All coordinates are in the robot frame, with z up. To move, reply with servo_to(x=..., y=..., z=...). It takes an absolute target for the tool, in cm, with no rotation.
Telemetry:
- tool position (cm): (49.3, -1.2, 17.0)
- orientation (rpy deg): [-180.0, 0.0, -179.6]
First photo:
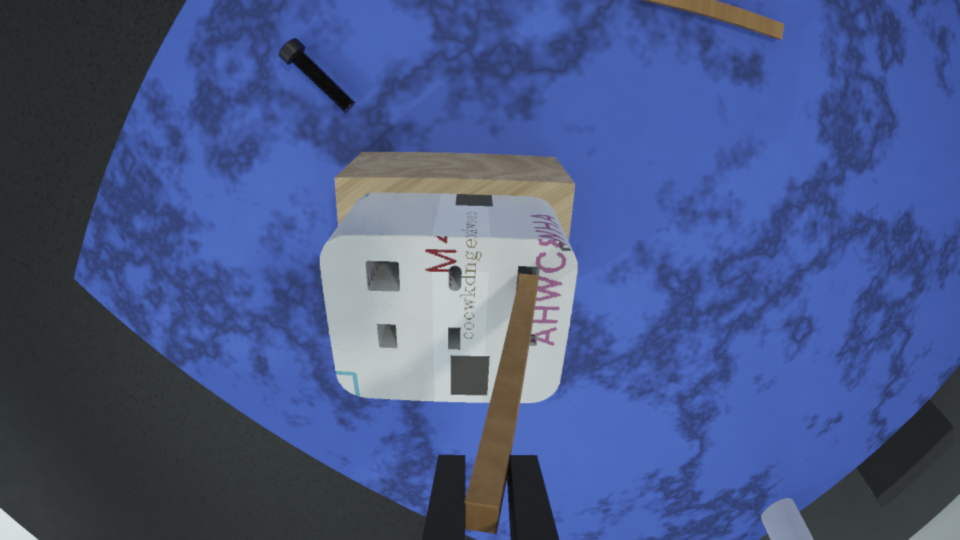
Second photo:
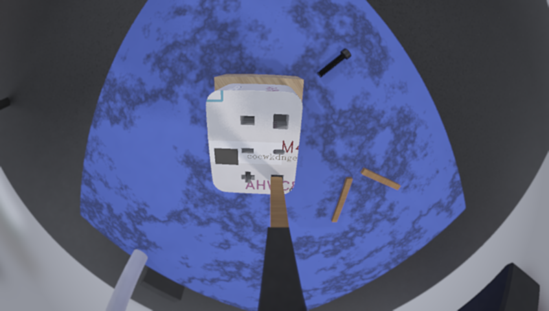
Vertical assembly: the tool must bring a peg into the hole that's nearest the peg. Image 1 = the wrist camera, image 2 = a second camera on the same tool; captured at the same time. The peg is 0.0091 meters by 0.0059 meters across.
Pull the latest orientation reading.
[-180.0, 0.0, -179.6]

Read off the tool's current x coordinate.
49.3 cm
